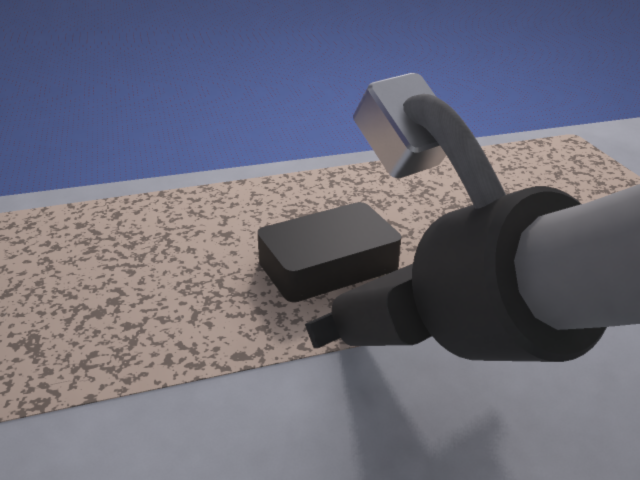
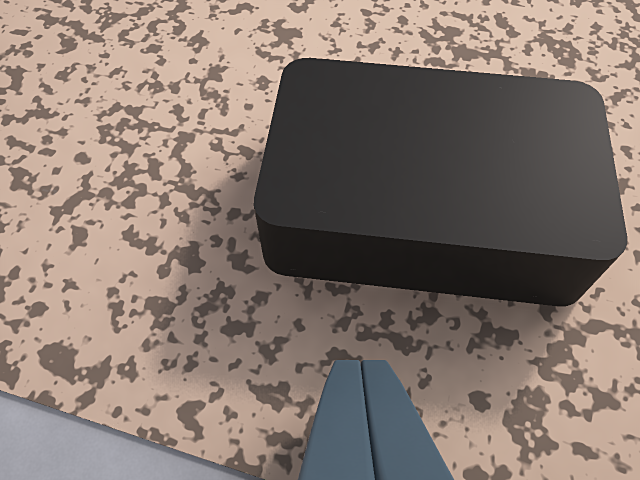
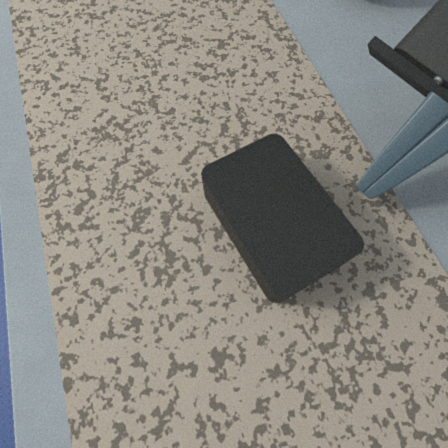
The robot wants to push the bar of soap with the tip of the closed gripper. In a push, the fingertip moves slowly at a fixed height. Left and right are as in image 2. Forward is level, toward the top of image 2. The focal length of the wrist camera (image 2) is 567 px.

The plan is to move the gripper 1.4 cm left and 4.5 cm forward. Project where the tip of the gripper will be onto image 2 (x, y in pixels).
[301, 206]

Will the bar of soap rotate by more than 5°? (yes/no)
yes

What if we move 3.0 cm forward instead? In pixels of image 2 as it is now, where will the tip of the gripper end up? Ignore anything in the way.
[356, 255]

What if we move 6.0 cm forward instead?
[352, 163]
